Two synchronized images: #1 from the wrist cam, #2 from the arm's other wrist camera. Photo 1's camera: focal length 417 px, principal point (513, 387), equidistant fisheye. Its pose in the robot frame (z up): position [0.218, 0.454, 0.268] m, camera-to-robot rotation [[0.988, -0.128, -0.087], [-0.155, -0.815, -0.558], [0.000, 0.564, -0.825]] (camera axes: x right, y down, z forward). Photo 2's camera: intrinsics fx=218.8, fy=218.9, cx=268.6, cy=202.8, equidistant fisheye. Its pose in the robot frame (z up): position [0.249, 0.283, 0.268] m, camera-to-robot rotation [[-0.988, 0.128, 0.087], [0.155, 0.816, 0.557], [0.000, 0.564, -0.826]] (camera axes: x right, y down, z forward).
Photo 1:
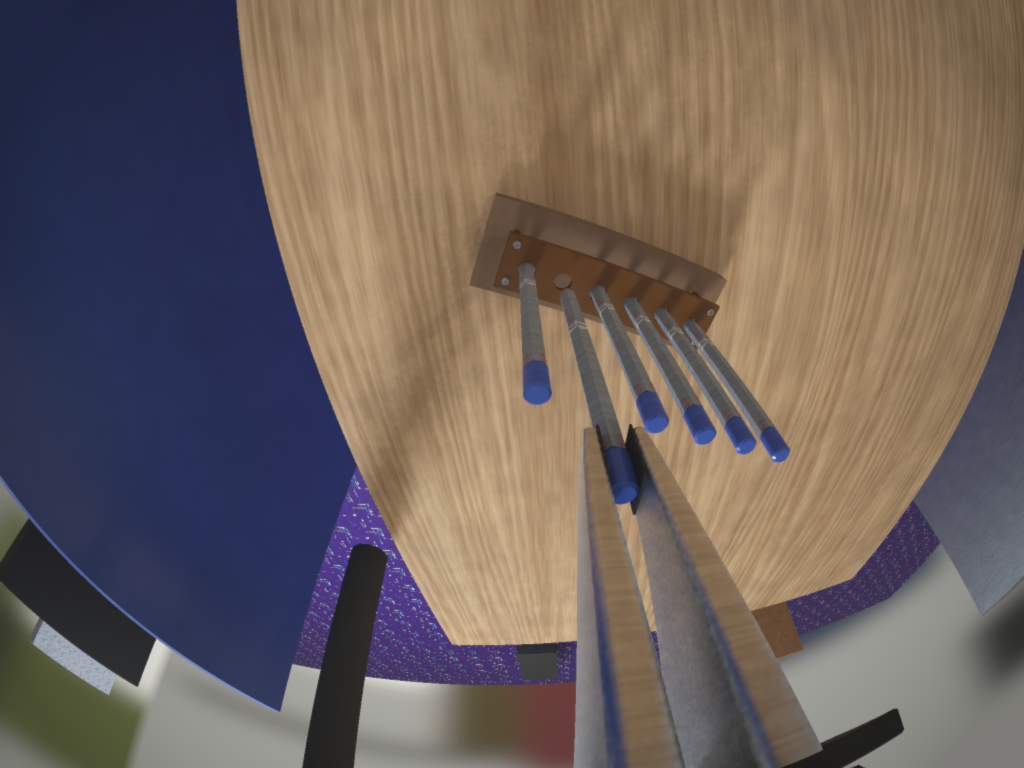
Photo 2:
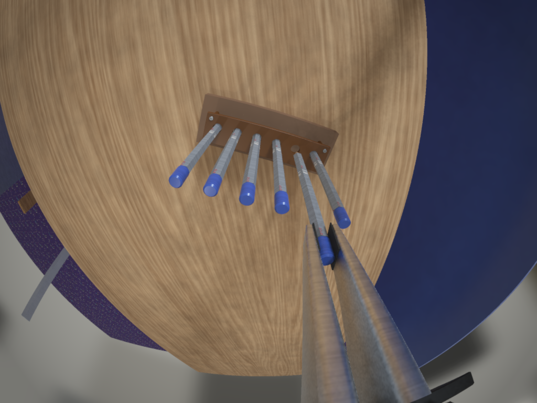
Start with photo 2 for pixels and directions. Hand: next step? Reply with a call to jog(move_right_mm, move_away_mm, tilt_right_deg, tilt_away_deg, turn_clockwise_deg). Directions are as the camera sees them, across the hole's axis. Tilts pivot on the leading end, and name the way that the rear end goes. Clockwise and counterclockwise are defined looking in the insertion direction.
jog(0.1, 0.2, 0, 0, 0)
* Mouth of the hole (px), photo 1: (563, 282)
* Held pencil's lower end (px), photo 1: (564, 287)
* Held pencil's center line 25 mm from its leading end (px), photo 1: (570, 305)
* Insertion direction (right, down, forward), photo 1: [0.00, -0.56, 0.83]
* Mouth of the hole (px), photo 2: (295, 149)
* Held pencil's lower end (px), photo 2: (296, 151)
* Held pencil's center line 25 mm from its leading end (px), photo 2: (299, 161)
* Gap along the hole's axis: 8 mm
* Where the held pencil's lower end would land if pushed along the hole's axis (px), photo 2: (295, 149)
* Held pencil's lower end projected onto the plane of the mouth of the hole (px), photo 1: (563, 282)
